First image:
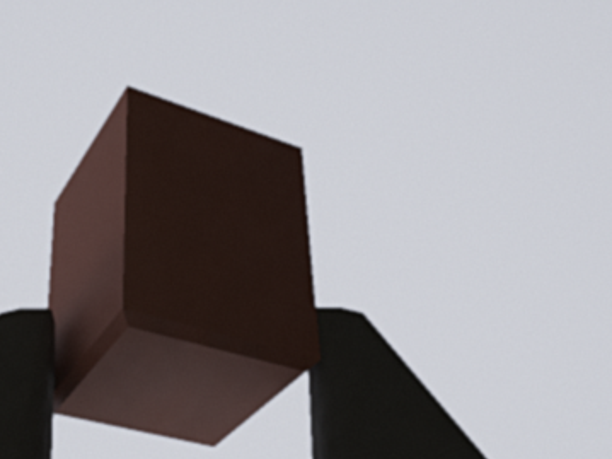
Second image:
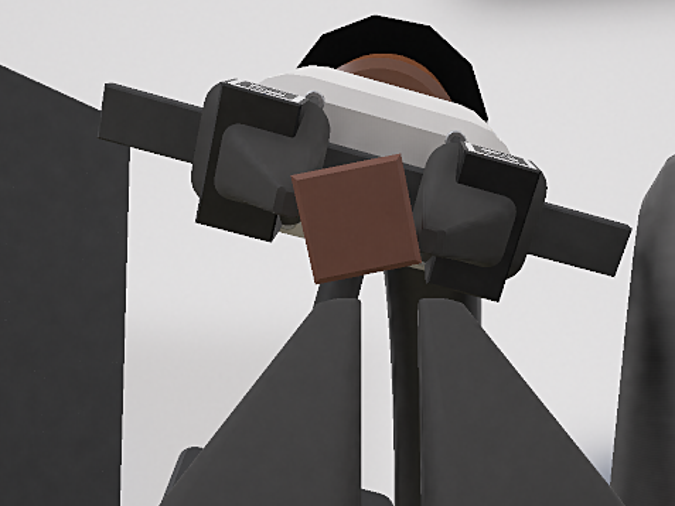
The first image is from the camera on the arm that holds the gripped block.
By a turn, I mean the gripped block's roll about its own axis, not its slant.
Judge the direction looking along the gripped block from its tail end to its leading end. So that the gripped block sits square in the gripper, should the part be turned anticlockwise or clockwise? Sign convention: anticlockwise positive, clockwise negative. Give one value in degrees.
26
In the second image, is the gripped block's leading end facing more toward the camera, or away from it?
toward
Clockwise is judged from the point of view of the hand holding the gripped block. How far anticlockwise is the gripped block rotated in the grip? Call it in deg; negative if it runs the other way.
-26
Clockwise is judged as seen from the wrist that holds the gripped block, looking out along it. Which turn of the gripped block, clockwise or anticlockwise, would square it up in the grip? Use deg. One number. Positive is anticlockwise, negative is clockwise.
26
